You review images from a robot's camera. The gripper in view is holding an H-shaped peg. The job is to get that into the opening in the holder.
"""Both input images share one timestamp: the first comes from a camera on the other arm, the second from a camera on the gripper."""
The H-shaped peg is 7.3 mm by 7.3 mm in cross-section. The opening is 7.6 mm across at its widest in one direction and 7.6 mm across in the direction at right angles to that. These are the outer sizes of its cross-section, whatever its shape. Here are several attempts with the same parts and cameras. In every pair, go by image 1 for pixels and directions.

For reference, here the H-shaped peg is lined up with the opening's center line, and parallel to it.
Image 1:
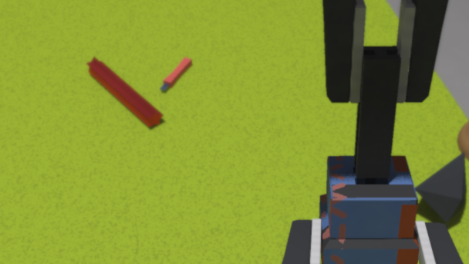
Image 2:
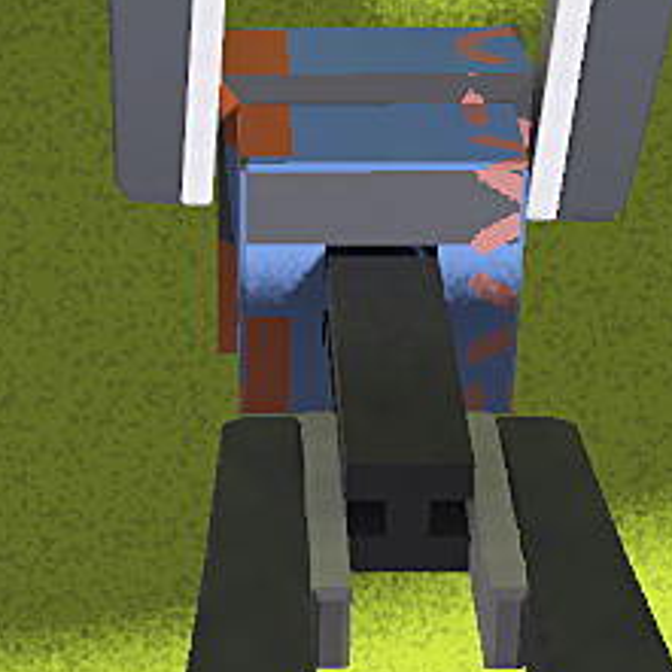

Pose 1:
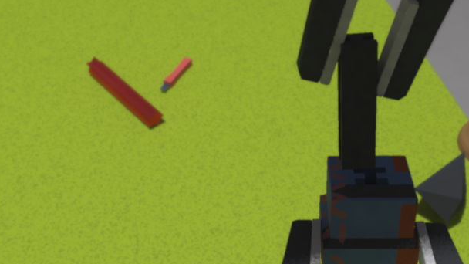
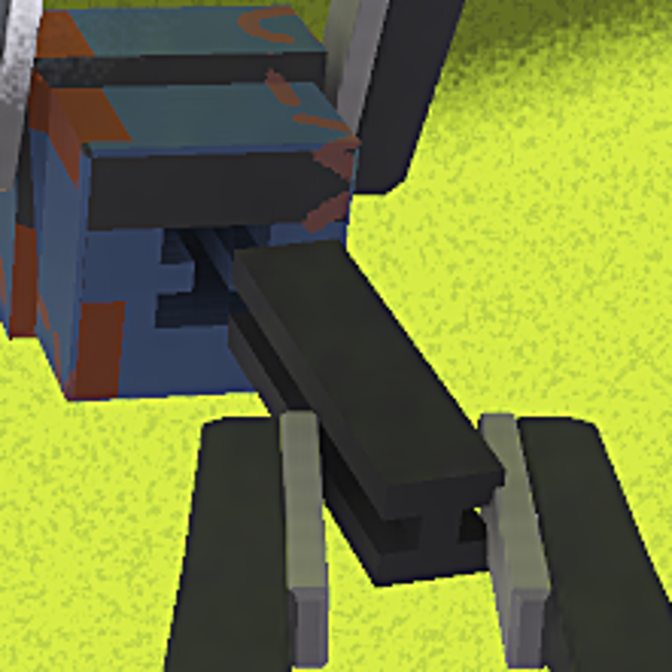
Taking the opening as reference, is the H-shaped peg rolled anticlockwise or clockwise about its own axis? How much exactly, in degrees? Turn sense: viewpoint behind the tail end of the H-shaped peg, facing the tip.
Anticlockwise, 3°
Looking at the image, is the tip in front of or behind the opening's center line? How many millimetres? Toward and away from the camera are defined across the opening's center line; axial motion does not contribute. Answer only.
In front, 1.3 mm
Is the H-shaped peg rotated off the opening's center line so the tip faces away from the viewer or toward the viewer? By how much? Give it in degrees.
Toward, 3°
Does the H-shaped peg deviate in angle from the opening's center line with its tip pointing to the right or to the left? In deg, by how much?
Right, 3°
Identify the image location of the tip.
(356, 161)
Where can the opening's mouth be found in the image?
(370, 175)
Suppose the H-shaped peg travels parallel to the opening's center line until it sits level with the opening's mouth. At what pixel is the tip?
(355, 177)
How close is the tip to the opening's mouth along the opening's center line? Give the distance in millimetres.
4.4 mm

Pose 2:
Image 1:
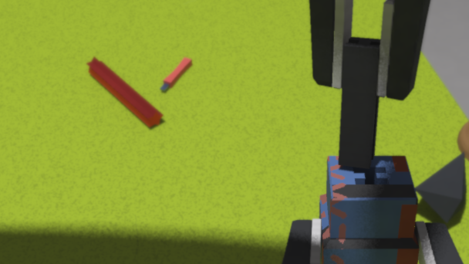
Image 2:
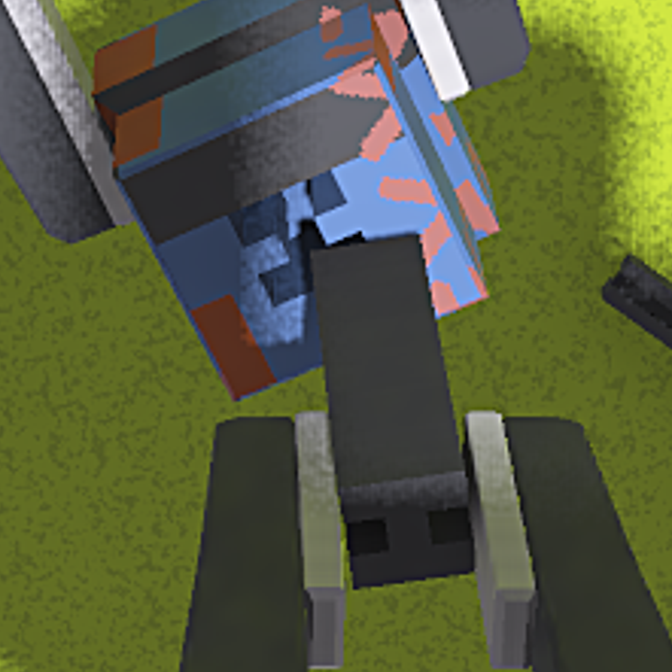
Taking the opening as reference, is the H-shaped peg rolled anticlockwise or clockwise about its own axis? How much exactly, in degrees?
Clockwise, 16°
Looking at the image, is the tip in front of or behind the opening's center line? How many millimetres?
Behind, 4.5 mm
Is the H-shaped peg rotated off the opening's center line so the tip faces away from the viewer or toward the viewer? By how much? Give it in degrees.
Toward, 4°
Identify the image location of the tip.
(356, 160)
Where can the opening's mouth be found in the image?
(370, 175)
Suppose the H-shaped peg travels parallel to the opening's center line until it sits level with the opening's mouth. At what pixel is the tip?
(356, 164)
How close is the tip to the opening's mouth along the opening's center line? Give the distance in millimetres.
1.2 mm

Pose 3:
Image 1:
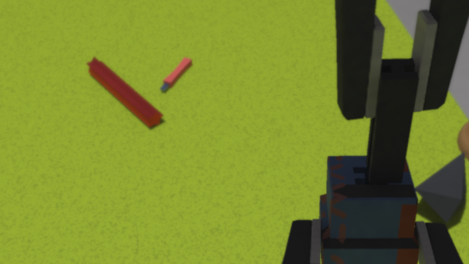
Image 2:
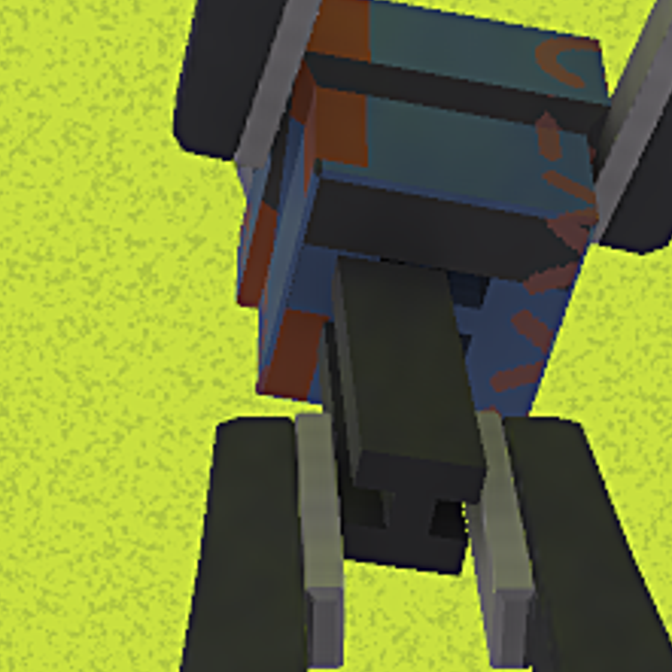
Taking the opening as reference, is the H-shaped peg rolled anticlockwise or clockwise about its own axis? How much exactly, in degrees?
Anticlockwise, 2°
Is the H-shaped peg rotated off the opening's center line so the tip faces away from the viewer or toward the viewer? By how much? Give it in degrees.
Away, 11°
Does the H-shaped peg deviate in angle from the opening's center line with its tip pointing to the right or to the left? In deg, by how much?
Left, 2°
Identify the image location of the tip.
(383, 172)
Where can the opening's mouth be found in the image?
(370, 175)
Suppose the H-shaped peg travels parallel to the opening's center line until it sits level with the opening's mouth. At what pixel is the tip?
(383, 175)
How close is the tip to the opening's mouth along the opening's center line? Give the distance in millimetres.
0.9 mm

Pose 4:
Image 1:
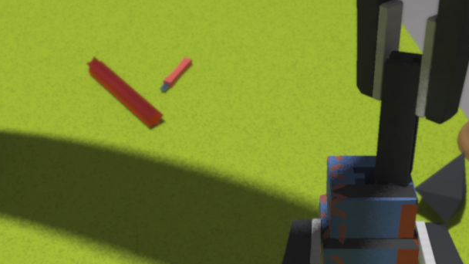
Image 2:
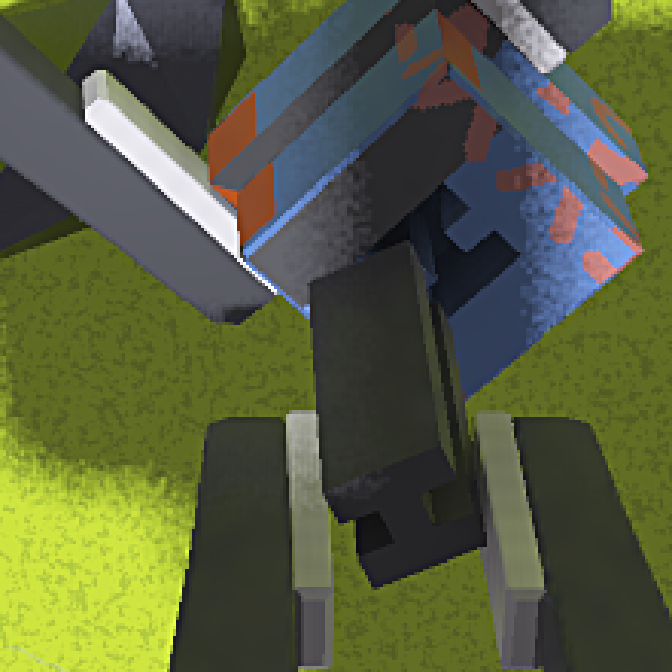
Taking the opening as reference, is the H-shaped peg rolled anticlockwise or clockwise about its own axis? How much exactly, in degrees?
Clockwise, 20°
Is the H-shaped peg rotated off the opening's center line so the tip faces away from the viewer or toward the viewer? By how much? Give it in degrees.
0°
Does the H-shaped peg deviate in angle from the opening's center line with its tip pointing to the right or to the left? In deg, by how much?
0°
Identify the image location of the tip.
(393, 174)
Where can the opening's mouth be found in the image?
(370, 175)
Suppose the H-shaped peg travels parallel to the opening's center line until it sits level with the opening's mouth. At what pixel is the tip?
(393, 176)
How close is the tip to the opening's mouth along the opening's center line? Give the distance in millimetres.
0.4 mm
